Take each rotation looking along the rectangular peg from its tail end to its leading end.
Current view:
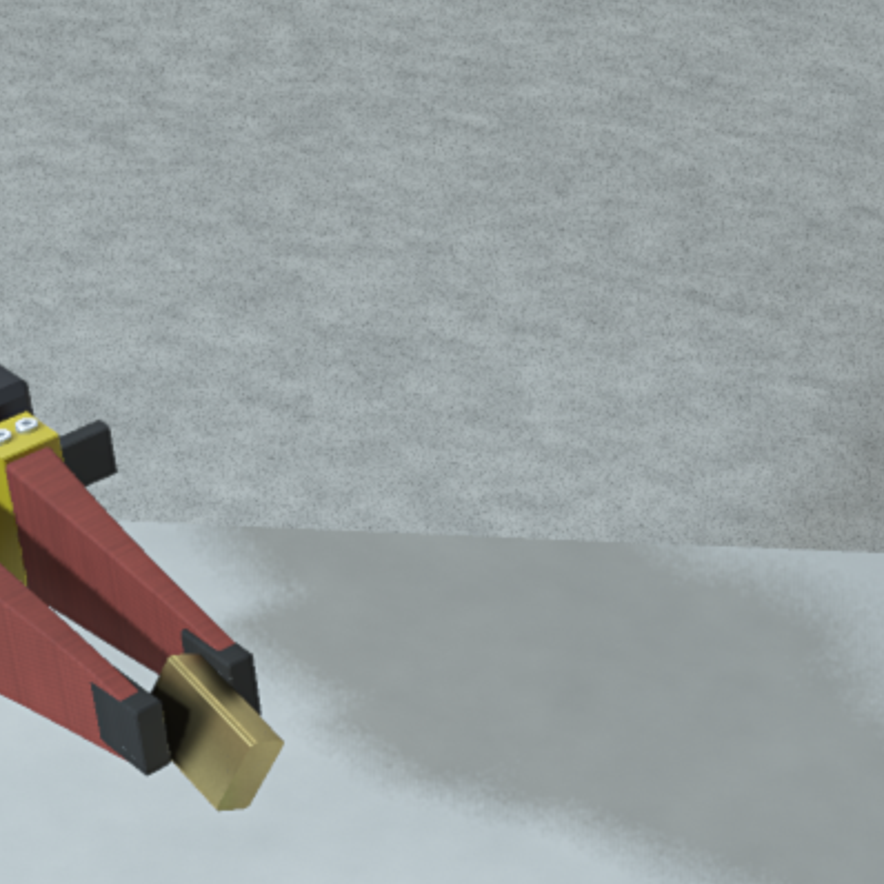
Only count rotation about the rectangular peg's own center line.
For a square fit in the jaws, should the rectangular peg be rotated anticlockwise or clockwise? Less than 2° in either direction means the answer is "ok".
clockwise
